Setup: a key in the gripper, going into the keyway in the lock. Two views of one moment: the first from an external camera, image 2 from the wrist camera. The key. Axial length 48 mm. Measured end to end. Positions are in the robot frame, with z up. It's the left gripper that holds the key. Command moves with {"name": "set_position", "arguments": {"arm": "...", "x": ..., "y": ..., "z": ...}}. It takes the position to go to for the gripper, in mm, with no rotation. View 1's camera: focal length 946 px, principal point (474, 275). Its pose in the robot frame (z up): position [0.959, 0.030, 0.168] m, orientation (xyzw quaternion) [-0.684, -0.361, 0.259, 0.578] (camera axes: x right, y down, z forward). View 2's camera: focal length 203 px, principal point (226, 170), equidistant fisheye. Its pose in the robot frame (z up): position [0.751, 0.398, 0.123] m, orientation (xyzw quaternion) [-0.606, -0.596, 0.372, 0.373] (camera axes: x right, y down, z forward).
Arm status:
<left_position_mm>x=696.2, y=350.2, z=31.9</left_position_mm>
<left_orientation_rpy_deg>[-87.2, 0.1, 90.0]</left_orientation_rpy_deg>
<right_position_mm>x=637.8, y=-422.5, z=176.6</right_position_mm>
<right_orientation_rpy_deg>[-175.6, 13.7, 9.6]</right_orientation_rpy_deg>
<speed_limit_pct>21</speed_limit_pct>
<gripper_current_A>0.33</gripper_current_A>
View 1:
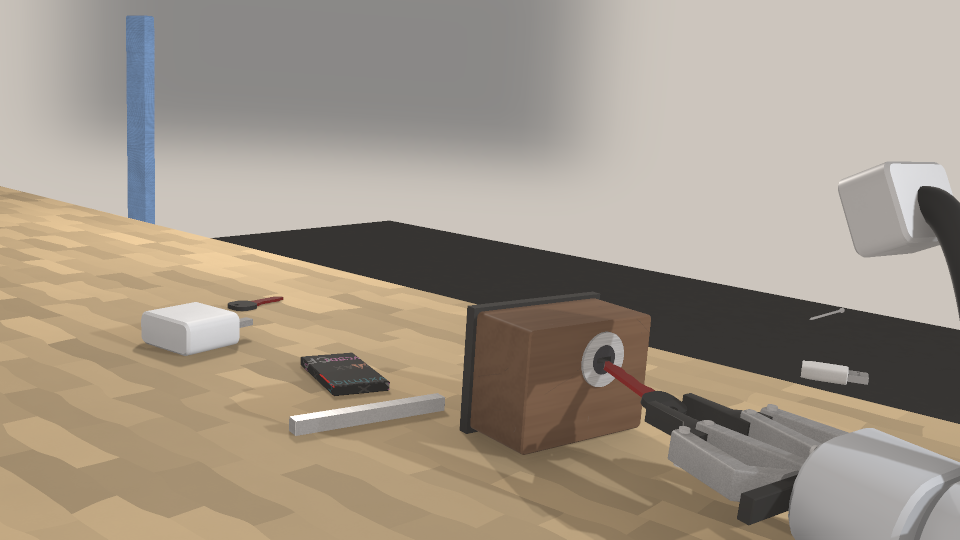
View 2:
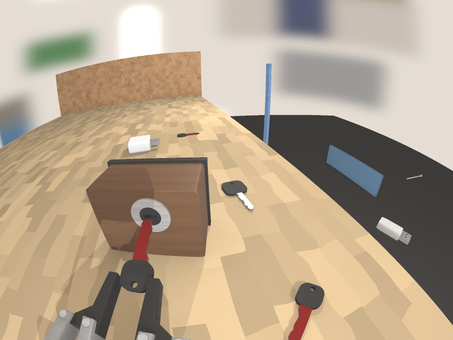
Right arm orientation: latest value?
[-175.6, 13.7, 9.6]
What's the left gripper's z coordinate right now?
31.9
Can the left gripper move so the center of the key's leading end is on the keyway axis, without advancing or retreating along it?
{"name": "set_position", "arguments": {"arm": "left", "x": 696.2, "y": 350.2, "z": 33.1}}
